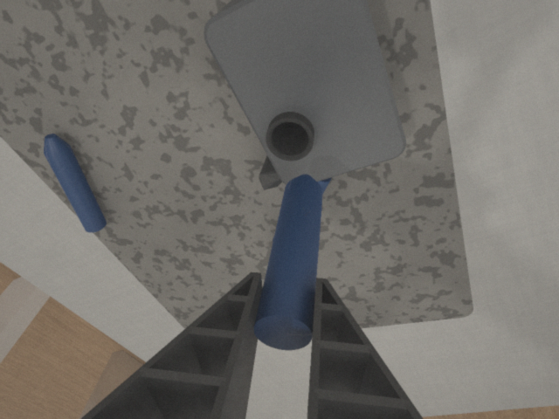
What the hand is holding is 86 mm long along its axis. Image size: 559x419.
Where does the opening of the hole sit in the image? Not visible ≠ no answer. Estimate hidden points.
[289, 140]

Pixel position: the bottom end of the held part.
[305, 180]

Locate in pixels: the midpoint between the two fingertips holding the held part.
[288, 290]

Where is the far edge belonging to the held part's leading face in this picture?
[304, 186]

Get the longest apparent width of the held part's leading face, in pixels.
15 px

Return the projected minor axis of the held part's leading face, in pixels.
12 px

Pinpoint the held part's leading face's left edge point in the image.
[298, 179]

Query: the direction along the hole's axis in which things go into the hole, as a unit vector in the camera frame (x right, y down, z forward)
[0.13, -0.64, 0.76]

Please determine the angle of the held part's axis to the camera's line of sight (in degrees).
33°

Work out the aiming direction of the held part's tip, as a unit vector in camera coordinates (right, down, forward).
[0.14, -0.61, 0.78]

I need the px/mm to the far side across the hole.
1.7

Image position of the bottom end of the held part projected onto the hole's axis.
[285, 158]

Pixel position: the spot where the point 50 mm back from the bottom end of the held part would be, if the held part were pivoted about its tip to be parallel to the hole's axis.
[296, 255]

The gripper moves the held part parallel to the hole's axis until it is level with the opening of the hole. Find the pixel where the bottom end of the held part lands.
[307, 160]

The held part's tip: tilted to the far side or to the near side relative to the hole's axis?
Far side

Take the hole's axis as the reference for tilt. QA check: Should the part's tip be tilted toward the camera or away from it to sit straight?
The tip should be tilted 2° toward the camera.

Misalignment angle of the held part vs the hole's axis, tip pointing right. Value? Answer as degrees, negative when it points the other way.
1

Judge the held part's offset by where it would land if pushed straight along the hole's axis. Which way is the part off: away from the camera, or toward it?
away

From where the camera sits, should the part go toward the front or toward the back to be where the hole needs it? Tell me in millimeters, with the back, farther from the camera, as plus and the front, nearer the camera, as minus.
-10.3 mm

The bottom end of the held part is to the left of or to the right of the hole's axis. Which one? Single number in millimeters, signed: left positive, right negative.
-11.1

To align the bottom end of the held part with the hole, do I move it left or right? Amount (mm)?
Left, 11.1 mm
